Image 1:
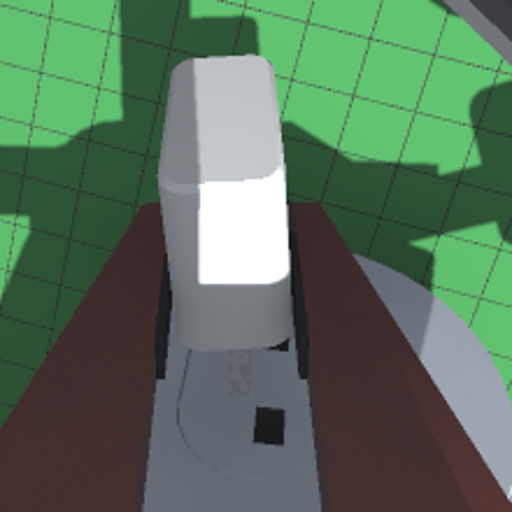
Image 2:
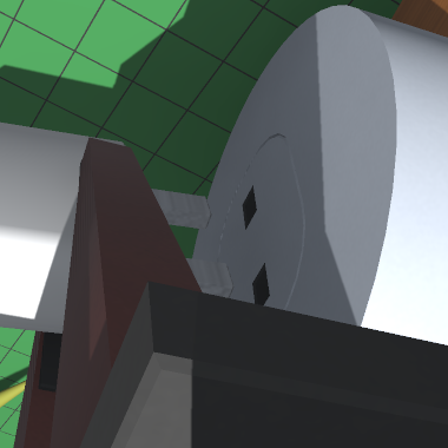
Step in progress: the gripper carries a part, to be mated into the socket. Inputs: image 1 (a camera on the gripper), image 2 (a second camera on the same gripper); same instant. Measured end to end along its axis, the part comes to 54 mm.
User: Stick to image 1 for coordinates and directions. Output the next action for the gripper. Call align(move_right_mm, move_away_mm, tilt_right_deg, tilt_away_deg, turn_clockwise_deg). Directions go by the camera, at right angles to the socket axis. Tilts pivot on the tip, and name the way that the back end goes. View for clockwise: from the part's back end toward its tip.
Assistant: align(6.7, -6.0, 4, 6, 6)

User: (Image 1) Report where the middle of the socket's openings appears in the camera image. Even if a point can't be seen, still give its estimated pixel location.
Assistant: [273, 377]

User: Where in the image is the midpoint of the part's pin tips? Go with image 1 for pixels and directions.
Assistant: [240, 335]

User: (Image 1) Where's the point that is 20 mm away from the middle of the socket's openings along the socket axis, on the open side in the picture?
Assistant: [275, 292]

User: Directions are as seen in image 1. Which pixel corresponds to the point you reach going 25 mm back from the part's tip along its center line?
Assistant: [232, 238]

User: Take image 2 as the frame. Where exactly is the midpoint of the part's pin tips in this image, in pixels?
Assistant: [217, 245]

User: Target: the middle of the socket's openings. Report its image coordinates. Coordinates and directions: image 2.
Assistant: [254, 245]

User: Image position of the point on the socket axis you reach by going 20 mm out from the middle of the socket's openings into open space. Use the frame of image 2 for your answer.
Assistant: [151, 218]

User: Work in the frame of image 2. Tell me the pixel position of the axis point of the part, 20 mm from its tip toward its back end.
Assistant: [118, 232]

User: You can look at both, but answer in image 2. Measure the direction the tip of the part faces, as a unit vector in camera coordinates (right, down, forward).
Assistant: [0.97, 0.14, 0.19]

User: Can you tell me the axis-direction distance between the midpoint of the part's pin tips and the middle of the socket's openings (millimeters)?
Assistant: 4.3

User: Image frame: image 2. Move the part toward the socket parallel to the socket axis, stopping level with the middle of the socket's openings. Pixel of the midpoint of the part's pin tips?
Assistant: [237, 251]

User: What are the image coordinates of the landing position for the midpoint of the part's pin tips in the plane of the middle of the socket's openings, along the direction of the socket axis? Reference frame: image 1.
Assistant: [240, 353]

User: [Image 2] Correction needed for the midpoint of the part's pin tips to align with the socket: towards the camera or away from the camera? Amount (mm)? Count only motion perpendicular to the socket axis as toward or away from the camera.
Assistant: 8.8 mm towards

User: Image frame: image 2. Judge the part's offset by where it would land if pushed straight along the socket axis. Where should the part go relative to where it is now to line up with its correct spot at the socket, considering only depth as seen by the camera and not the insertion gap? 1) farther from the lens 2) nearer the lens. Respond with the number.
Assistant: 2
